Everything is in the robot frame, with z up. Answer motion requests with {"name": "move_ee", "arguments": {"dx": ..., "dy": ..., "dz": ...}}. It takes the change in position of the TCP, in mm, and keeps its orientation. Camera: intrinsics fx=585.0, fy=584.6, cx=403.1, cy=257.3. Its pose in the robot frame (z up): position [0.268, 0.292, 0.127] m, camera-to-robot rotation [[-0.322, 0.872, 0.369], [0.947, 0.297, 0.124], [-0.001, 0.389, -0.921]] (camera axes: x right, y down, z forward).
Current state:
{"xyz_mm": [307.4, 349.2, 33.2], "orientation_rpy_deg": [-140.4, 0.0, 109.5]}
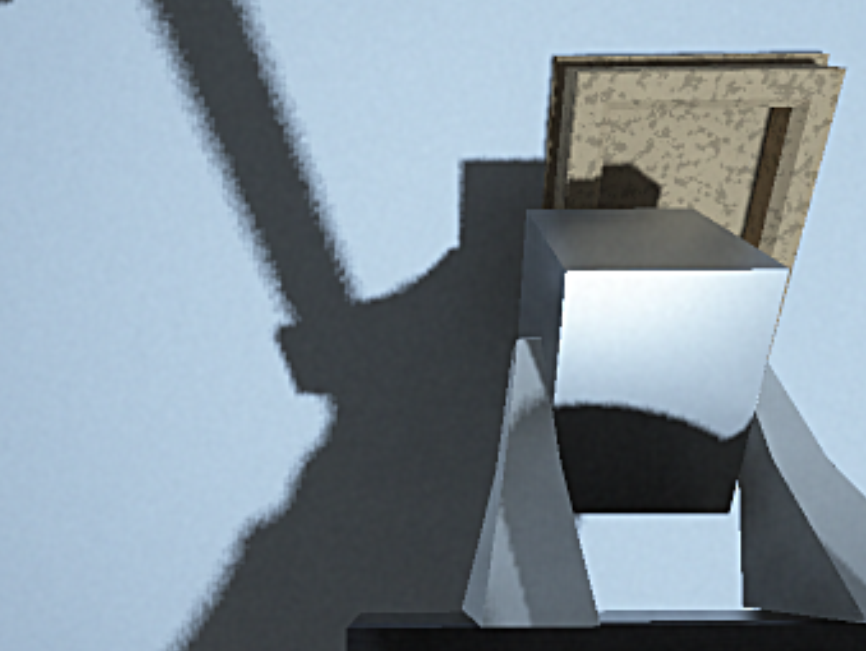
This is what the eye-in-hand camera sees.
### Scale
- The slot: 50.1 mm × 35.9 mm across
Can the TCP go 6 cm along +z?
{"name": "move_ee", "arguments": {"dx": 0.0, "dy": 0.0, "dz": 60.0}}
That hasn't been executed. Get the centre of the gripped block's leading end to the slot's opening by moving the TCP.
{"name": "move_ee", "arguments": {"dx": -22.4, "dy": 10.2, "dz": -3.4}}
